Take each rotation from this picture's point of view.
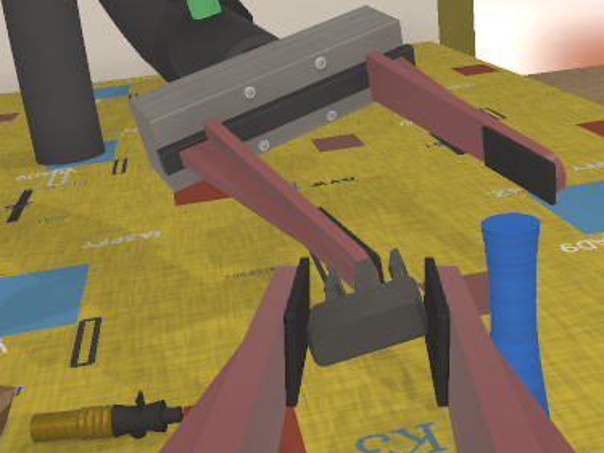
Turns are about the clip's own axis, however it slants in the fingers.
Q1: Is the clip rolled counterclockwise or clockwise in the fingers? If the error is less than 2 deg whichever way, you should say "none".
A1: counterclockwise
